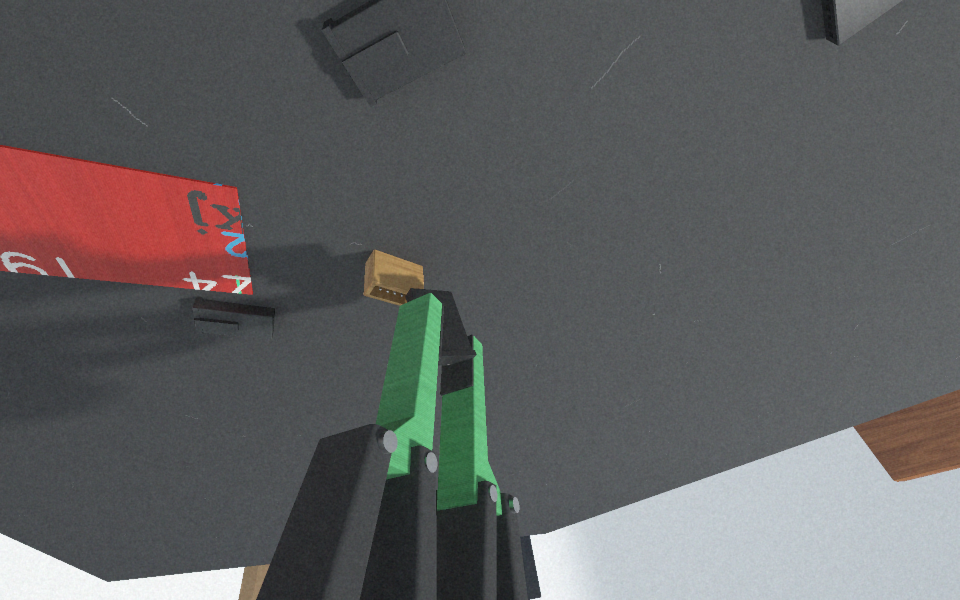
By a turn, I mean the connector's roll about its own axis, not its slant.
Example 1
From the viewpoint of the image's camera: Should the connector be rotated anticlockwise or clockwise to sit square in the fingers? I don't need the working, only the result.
Clockwise

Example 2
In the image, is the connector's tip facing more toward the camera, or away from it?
Away
